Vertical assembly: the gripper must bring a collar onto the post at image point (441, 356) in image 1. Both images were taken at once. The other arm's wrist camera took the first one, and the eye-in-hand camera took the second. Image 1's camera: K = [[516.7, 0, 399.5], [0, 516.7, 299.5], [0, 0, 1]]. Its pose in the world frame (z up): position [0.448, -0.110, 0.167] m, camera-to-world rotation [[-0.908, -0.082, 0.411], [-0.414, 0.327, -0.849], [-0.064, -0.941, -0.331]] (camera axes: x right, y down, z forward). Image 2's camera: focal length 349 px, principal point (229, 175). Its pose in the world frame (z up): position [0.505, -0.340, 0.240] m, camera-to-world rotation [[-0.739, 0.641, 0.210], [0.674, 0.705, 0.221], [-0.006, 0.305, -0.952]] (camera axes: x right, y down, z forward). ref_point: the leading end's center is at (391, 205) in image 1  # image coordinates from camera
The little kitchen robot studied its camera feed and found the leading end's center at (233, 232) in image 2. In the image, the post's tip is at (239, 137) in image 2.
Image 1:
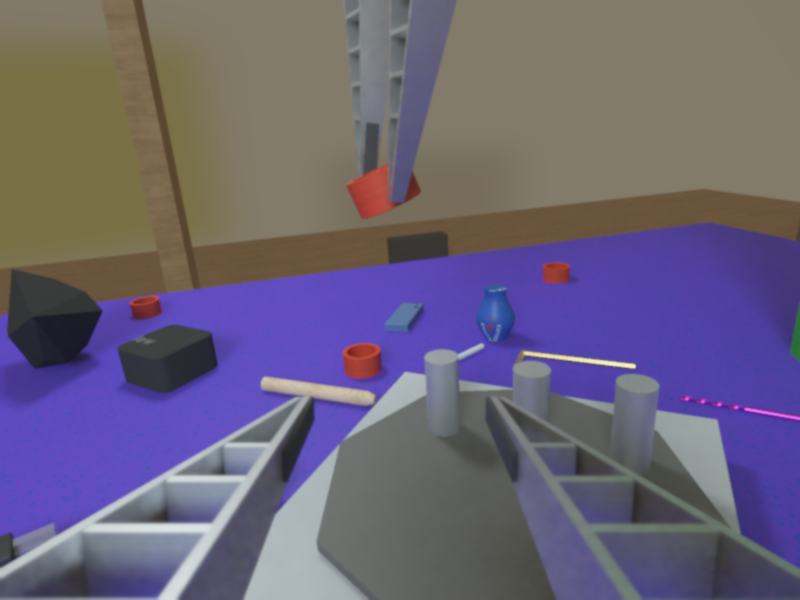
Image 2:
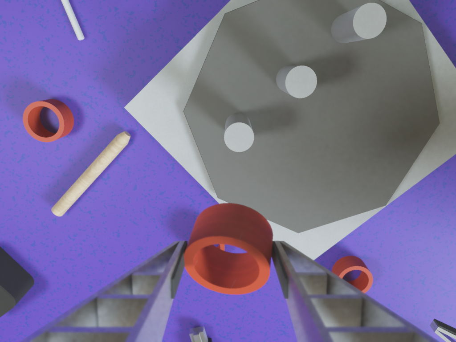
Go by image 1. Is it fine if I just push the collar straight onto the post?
Not yet. Tilt the collar's tail end 21° to the right, pivoting on its leading end. Shift the collar 17.8 mm to the right and 4.5 mm further from the camera. Then slide it straight on.
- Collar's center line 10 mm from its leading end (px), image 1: (381, 182)
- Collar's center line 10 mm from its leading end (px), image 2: (228, 255)
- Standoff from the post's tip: 71.0 mm
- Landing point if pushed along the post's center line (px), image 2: (232, 170)
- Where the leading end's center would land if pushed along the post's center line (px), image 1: (402, 363)
